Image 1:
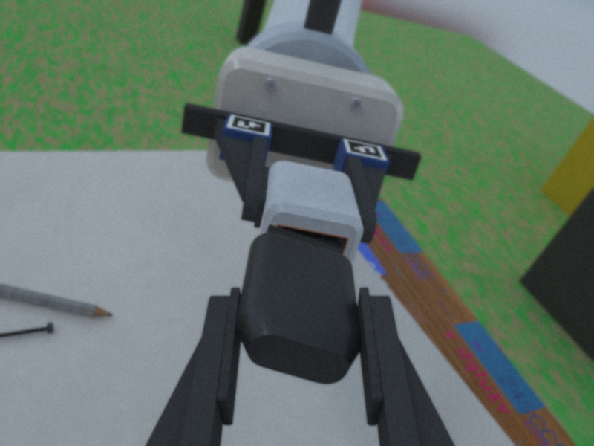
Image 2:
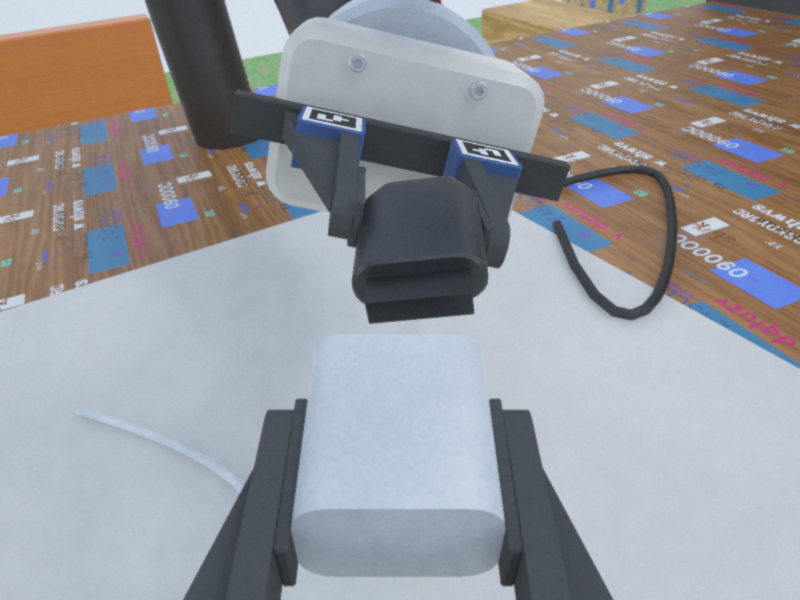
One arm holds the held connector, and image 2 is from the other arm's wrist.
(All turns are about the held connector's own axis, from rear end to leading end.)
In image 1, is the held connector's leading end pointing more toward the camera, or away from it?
away

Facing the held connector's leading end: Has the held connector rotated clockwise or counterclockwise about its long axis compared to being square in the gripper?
counterclockwise
